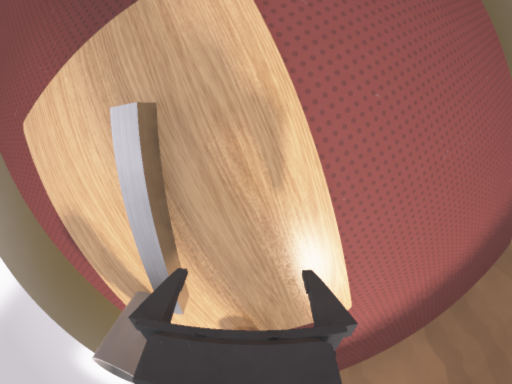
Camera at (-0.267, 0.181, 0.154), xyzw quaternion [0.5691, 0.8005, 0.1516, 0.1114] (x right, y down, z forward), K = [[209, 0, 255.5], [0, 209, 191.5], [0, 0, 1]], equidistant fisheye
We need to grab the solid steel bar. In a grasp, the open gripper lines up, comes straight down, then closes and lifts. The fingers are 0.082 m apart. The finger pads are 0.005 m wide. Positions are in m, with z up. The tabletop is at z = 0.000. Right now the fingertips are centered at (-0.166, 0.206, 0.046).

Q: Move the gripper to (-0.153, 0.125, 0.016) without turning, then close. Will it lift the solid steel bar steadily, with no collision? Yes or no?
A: Yes

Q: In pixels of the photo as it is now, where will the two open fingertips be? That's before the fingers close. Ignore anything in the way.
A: (115, 226) and (196, 230)

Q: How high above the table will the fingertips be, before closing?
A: 0.016 m

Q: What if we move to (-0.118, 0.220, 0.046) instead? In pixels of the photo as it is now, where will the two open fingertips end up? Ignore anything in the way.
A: (196, 310) and (290, 312)
